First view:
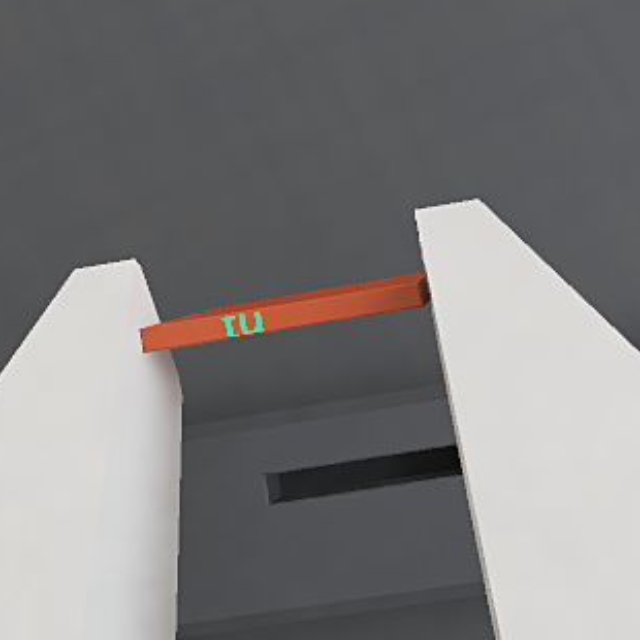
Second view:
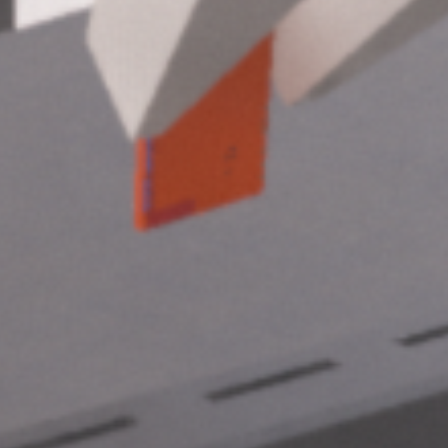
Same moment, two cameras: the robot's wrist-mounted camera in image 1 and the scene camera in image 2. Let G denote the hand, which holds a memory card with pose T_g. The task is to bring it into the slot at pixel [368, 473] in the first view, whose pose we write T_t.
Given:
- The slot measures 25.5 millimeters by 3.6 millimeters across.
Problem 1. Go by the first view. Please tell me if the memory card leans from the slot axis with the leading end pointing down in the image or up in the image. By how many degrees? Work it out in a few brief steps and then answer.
Leading end at [328, 298]
30 mm back along its center line: [281, 316]
If it were straight, that would be at [297, 270]
The difference has a component of 45.9 px down in the image
At about 11.86 px/mm, that's 45.9 / 11.86 = 3.9 mm
Its tail end leans asin(3.9 / 30) = 7° that way, so its leading end points up in the image
Final answer: Up, 7°
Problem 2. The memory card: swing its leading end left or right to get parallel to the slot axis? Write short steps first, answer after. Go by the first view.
Leading end at [328, 298]
30 mm back along its center line: [281, 316]
If it were straight, that would be at [297, 270]
The difference has a component of 17.0 px left
At about 11.75 px/mm, that's 17.0 / 11.75 = 1.4 mm
Its tail end leans asin(1.4 / 30) = 3° that way, so its leading end points right
Final answer: Left
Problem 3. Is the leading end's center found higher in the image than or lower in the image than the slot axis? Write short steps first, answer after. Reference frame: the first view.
Leading end at [328, 298], slot at [368, 473]
Gap along the axis ≈ 21.9 mm
Pushed straight in, it lands at [342, 312]
Its miss has a component of 161.4 px up in the image
Scale that way ≈ 8.2 px/mm
Offset = 161.4 / 8.2 = 19.7 mm
Final answer: Higher
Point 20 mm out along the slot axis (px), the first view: [358, 485]
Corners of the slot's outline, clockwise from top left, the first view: [264, 475], [469, 442], [474, 472], [269, 504]
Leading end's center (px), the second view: [199, 210]
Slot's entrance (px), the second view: [271, 379]
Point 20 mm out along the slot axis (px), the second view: [277, 256]
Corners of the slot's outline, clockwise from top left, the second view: [199, 394], [326, 358], [341, 365], [214, 401]
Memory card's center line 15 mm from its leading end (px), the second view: [203, 121]
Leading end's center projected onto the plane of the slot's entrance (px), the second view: [195, 342]
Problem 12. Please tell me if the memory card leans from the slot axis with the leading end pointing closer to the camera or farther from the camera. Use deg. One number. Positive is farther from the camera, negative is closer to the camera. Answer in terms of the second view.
8
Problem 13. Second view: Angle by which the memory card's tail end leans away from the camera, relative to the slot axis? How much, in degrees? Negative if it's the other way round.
-8
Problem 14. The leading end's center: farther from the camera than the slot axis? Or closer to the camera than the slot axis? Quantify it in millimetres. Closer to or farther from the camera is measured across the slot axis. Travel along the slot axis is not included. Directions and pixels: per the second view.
Farther, 15.6 mm
